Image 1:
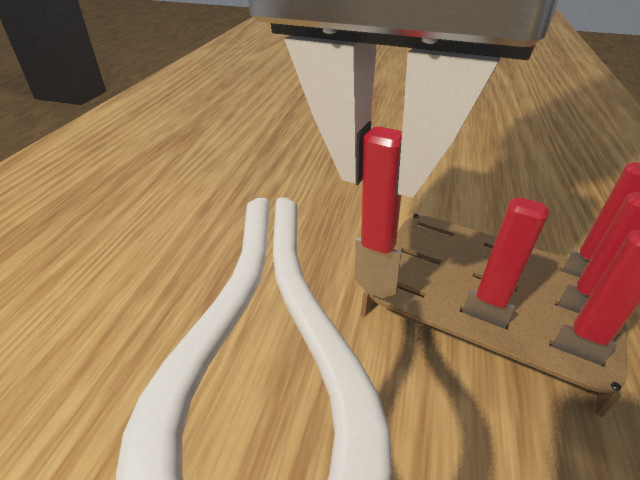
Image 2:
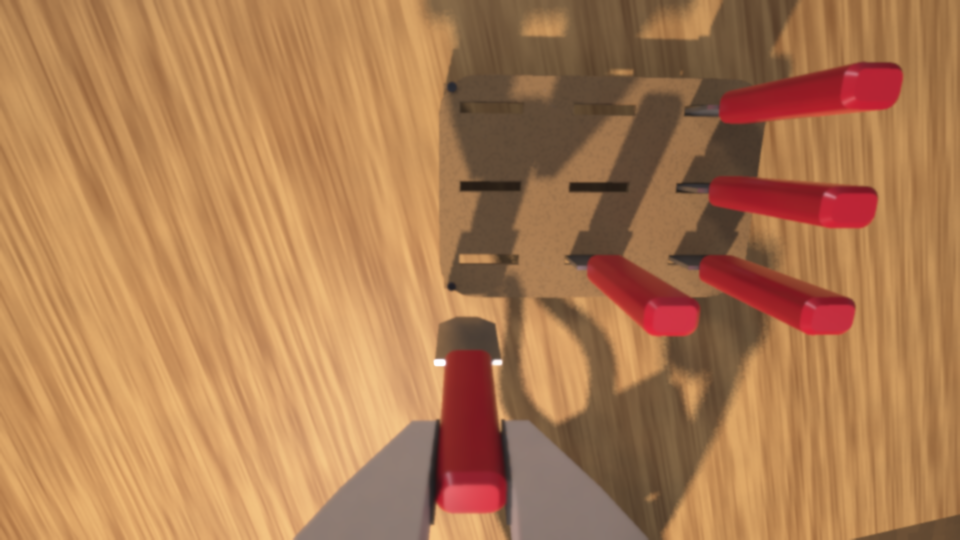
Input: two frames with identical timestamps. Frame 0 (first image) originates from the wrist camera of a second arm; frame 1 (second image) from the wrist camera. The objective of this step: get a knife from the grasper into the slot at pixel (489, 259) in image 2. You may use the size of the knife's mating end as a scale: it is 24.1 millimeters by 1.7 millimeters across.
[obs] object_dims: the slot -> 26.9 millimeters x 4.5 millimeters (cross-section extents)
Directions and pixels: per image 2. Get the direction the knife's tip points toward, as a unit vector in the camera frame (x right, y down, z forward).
[-0.02, -0.30, 0.95]
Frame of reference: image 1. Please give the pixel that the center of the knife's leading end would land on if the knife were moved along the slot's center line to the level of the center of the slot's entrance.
(373, 306)
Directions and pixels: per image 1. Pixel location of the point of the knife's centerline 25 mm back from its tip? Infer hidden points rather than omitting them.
(376, 264)
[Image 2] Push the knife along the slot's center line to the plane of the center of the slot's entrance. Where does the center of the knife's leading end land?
(466, 309)
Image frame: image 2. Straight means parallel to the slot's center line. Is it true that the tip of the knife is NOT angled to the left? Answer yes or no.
yes
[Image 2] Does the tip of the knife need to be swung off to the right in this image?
No.
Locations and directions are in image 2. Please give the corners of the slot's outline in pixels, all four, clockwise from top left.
(459, 254), (518, 254), (518, 264), (459, 264)
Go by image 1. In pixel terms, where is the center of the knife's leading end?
(374, 294)
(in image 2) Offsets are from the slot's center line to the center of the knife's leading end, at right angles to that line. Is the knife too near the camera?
No
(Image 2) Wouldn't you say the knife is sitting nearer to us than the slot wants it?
No
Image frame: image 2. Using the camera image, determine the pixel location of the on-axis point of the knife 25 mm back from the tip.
(467, 344)
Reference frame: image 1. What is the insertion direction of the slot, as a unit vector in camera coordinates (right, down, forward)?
[-0.01, 0.77, 0.63]
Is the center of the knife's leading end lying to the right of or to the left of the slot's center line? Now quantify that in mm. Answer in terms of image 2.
15.1 mm left
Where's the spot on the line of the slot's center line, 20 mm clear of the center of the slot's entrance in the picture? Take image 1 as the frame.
(408, 263)
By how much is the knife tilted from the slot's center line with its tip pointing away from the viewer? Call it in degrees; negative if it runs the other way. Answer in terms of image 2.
-4.1
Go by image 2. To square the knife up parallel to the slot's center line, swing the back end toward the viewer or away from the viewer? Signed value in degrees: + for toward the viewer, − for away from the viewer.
4.1
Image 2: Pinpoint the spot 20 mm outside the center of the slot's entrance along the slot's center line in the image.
(493, 270)
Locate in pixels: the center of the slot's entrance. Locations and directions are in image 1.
(403, 287)
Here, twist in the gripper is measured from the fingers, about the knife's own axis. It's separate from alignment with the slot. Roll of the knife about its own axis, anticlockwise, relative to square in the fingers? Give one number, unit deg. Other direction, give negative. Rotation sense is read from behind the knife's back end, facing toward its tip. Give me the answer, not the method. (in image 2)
-0.1
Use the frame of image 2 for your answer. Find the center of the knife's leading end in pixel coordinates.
(467, 317)
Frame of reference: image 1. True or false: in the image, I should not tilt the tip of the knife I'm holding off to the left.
False
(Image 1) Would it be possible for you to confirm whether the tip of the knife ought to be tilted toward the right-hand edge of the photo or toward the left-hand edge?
It ought to be tilted toward the left-hand edge.
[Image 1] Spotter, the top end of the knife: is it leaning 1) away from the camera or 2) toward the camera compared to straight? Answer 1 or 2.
2
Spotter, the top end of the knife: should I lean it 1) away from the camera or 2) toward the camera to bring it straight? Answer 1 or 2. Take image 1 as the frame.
1
